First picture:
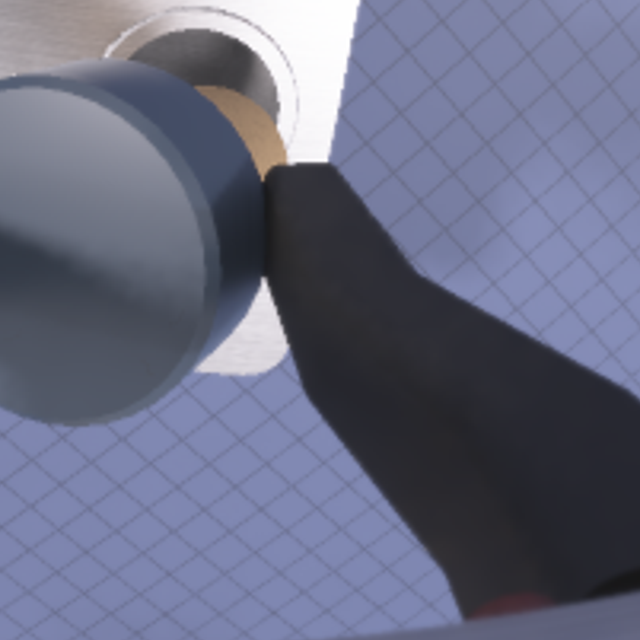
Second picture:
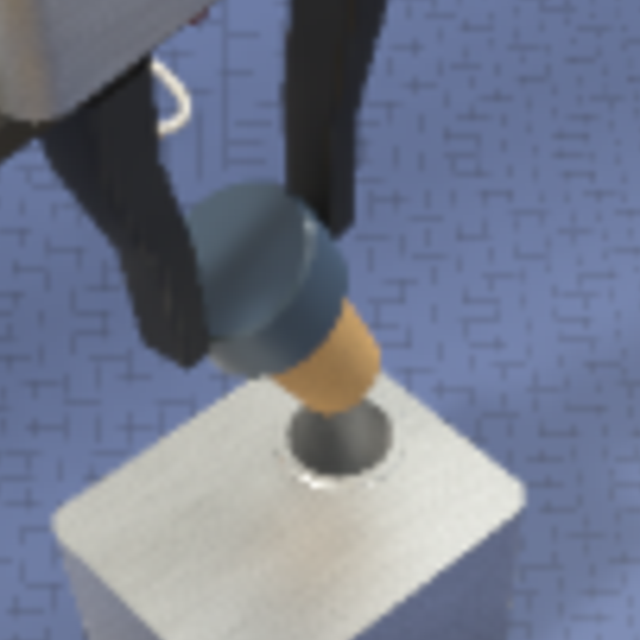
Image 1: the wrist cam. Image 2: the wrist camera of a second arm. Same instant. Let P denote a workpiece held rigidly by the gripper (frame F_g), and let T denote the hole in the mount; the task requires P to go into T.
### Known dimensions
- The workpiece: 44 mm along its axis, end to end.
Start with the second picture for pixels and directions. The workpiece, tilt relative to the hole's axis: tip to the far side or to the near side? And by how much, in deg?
Far side, 13°
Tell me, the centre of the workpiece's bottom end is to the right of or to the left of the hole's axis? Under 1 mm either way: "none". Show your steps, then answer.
Tip at x=337, y=369, hole at x=340, y=435
Gap along the axis ≈ 19.8 mm
Pushed straight in, it lands at x=340, y=435
Its miss has a component of 0.0 px right
Scale that way ≈ 4.71 px/mm
Offset = 0.0 / 4.71 = 0.0 mm
=> none
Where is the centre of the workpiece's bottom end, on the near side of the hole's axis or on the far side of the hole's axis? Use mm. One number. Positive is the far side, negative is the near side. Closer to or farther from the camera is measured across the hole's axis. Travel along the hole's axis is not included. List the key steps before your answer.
The second picture: tip at x=337, y=369, hole at x=340, y=435
The first picture: tip at x=210, y=166, hole at x=193, y=112
Let g be the gap along the axis, d the offset away from the second picture's camera, and s the offset to the right in the second picture
s ≈ 0.0 mm
In the second picture it looks 12.9 mm out along the axis: 0.65 g + 0.76 d = 12.9
In the first picture it looks 0.0 mm across the axis (right is positive): 0.9 d + 0.43 s = 0.0
Solving: g = 19.8 mm, d = 0.0 mm
=> 0.0
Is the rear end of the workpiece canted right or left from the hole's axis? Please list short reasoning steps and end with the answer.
Tip at x=337, y=369
30 mm back along its center line: x=267, y=296
If it were straight, that would be at x=332, y=255
The difference has a component of 66.2 px left
At about 5.43 px/mm, that's 66.2 / 5.43 = 12.2 mm
Its rear end leans asin(12.2 / 30) = 24° that way, so its tip points right
=> Left
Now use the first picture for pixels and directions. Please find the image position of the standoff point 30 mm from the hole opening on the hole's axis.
x=220, y=200
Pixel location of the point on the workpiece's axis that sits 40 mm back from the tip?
x=60, y=248
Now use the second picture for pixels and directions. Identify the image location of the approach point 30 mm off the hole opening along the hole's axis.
x=335, y=333
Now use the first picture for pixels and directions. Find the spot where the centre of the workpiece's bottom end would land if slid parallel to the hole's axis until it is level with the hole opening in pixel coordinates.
x=193, y=112
